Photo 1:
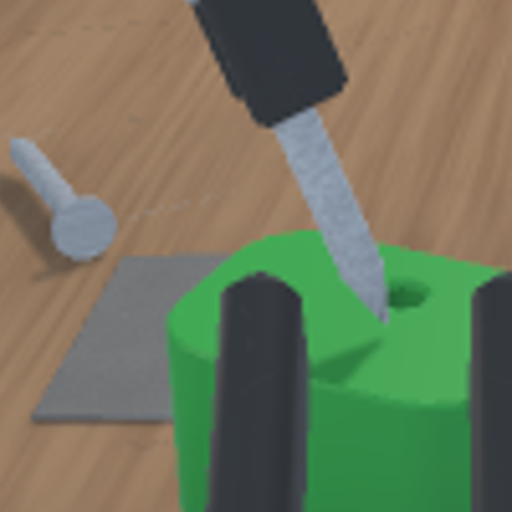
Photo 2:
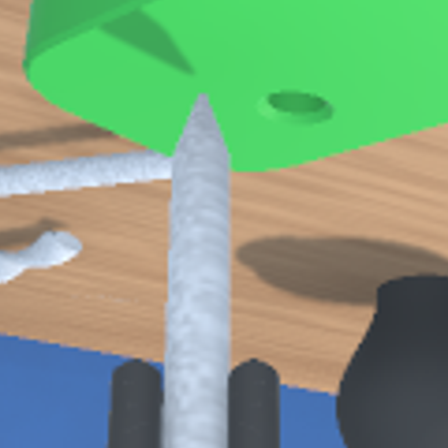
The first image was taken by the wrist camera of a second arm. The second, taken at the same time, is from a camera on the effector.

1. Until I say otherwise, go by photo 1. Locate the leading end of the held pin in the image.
(385, 322)

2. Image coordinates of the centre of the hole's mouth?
(401, 293)

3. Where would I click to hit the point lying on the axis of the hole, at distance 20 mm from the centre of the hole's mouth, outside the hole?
(398, 142)

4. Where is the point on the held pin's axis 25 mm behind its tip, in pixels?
(304, 140)

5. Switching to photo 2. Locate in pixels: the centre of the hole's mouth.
(295, 108)

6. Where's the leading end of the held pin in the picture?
(202, 95)

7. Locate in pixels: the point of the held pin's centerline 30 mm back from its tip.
(196, 379)

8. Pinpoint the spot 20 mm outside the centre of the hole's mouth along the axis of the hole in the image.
(277, 313)

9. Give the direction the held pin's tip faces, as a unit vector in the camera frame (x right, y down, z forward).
[0.00, -0.85, 0.52]

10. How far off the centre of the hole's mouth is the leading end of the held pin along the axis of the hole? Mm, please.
1.6 mm

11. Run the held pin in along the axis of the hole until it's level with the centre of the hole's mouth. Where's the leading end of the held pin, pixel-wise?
(204, 79)

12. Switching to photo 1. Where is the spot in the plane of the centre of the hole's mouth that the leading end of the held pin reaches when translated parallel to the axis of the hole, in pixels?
(386, 334)

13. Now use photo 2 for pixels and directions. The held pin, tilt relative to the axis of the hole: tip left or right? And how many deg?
Left, 4°

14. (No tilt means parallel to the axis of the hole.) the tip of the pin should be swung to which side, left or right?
right

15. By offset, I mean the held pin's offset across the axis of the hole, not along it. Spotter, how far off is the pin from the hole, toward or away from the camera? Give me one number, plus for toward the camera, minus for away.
+4.5 mm

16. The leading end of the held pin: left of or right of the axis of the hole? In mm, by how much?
Left, 8.6 mm

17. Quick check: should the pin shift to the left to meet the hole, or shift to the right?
It should shift to the right.

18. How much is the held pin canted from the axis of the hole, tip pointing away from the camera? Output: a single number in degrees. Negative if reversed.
19
